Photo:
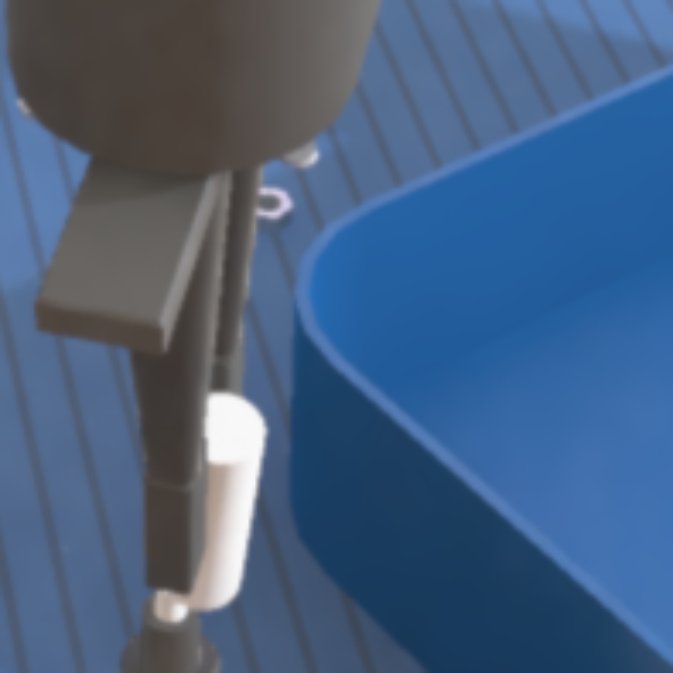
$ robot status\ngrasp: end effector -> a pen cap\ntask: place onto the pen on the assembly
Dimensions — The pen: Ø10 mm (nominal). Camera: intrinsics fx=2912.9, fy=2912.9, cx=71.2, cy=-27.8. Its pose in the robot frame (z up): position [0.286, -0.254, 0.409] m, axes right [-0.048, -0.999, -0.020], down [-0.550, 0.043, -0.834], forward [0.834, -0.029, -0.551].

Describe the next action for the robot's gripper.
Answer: Swing the pen cap's rear end 4.7° left and 10.4° away from the camera, pivoting on its lower end. Move the pen cap 5 mm left and 1 mm away from the camera. Then push it straight on.
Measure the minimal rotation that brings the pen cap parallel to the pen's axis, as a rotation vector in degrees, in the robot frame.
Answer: [-4, 11, 0]
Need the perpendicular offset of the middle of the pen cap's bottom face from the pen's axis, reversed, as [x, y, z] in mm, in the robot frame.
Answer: [1.6, 4.4, 0.0]
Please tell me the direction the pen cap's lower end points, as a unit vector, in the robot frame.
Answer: [0.19, 0.07, -0.98]
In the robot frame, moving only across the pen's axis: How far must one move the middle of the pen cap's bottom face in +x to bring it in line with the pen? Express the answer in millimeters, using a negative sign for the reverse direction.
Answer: +2
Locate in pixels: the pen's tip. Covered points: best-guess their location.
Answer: (170, 576)
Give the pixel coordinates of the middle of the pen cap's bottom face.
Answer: (199, 576)
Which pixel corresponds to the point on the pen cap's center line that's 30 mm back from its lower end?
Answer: (216, 462)
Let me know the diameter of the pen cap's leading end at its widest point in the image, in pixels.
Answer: 81 px
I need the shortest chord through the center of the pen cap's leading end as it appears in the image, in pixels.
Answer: 67 px
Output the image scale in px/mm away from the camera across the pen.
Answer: 4.6
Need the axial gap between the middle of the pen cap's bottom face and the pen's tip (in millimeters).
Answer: 1 mm
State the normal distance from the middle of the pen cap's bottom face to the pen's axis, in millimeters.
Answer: 5 mm
